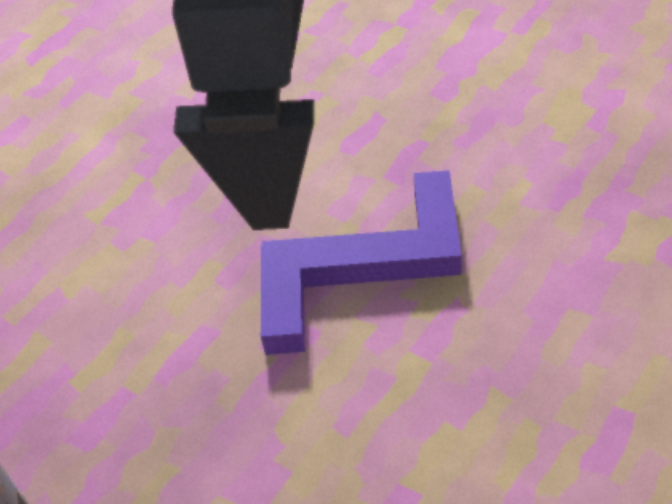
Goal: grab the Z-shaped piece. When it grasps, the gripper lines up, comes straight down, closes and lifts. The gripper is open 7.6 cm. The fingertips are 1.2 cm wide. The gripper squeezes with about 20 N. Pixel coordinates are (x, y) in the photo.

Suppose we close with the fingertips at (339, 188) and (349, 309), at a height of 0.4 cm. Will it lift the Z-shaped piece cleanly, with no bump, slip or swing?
Yes
